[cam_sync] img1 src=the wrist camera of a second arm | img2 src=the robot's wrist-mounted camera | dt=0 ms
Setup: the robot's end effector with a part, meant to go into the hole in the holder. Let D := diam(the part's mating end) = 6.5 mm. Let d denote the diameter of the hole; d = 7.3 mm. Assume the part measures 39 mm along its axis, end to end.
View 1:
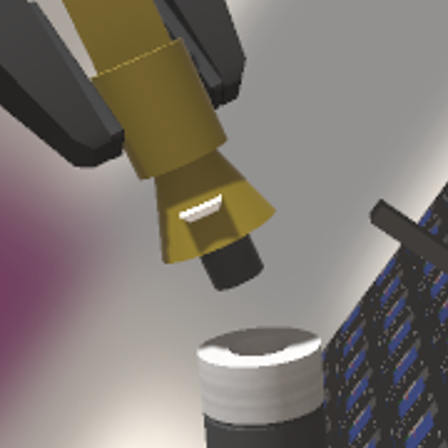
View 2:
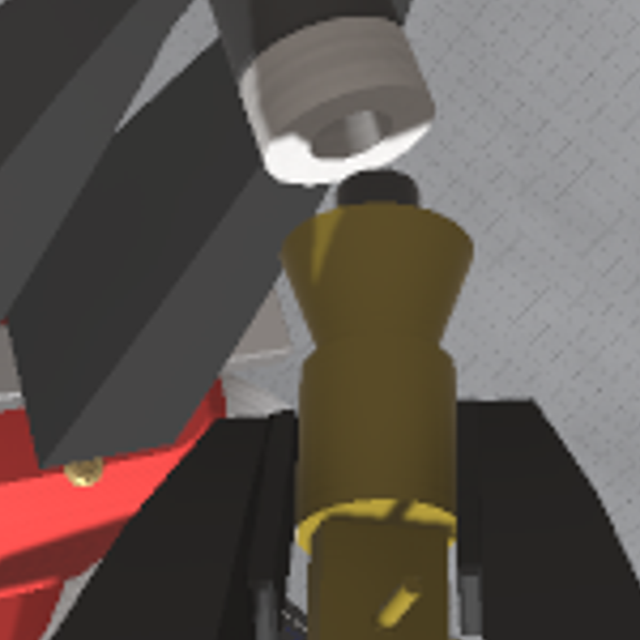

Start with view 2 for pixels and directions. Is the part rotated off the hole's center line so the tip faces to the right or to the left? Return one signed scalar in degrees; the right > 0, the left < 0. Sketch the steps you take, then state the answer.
Tip at (377, 190)
30 mm back along its center line: (378, 556)
If it were straight, that would be at (513, 546)
The difference has a component of 128.3 px to the left
At about 14.55 px/mm, that's 128.3 / 14.55 = 8.8 mm
Its rear end leans asin(8.8 / 30) = 17° that way, so its tip points to the right
Answer: +17

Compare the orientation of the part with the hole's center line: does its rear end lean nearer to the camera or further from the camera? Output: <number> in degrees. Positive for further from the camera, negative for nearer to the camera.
-10

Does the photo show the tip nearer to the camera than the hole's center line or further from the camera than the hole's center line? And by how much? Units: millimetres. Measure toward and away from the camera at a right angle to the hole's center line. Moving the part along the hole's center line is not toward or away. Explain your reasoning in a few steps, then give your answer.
View 2: tip at (377, 190), hole at (351, 136)
View 1: tip at (239, 278), hole at (259, 345)
Let g be the gap along the axis, d the offset away from view 2's camera, and s the offset to the right in view 2
s ≈ 0.4 mm
In view 2 it looks 4.7 mm out along the axis: 0.89 g + 0.46 d = 4.7
In view 1 it looks 8.3 mm out along the axis: 0.95 g - 0.27 d + 0.15 s = 8.3
Solving: g = 7.5 mm, d = -4.2 mm
Answer: nearer, 4.2 mm
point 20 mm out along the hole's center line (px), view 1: (245, 179)
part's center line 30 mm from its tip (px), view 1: (129, 44)
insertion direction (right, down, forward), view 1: [0.06, 0.97, 0.24]
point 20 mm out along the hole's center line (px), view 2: (432, 351)
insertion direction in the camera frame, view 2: [-0.38, -0.80, 0.46]
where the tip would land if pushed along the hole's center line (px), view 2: (348, 112)
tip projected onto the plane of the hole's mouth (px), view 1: (245, 337)
